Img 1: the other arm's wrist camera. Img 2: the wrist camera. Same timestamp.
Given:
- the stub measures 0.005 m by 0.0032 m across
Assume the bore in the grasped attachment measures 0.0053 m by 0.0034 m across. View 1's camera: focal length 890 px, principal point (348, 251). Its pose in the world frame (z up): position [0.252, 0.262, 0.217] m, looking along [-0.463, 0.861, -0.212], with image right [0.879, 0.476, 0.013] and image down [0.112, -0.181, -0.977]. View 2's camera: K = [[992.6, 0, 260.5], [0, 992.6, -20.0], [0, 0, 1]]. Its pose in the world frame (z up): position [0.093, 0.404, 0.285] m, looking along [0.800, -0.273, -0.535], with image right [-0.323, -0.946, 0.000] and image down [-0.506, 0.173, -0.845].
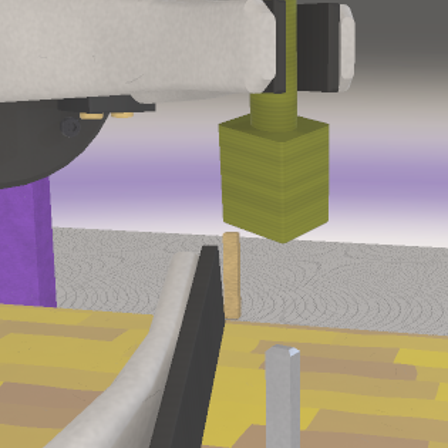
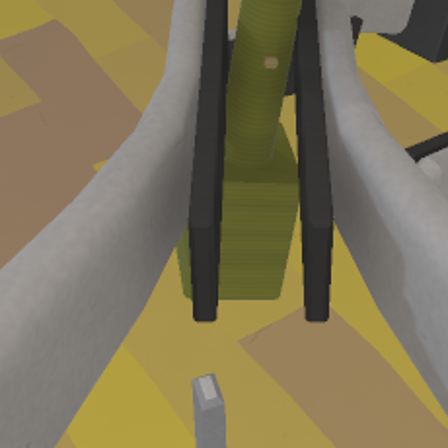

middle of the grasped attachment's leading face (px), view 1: (276, 222)
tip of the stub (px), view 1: (282, 346)
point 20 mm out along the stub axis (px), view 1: (282, 231)
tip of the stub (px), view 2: (208, 387)
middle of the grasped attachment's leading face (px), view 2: (224, 263)
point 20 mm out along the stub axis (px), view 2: (203, 285)
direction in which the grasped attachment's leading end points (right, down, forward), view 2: [-0.16, 0.92, 0.37]
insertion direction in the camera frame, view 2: [0.00, 0.84, 0.53]
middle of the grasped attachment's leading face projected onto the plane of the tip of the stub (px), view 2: (227, 377)
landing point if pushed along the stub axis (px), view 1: (276, 352)
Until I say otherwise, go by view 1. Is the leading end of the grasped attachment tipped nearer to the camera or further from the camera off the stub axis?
further
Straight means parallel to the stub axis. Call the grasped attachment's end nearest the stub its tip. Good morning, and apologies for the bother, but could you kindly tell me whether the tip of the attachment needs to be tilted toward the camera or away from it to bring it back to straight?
Toward
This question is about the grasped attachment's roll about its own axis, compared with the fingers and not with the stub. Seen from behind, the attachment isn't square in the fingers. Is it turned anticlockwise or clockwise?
anticlockwise
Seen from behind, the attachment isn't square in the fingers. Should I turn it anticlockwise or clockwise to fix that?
clockwise
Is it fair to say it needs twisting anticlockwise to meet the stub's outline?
Yes
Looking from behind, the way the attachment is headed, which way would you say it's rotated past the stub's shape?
Clockwise.
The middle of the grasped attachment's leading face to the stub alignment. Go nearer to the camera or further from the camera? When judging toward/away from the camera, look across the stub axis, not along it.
further
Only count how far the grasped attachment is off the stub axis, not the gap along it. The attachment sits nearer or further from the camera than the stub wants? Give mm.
Nearer, 2.8 mm.
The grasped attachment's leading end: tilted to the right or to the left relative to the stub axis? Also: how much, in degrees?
right, 1°
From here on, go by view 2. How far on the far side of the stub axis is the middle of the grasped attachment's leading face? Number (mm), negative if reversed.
1.4
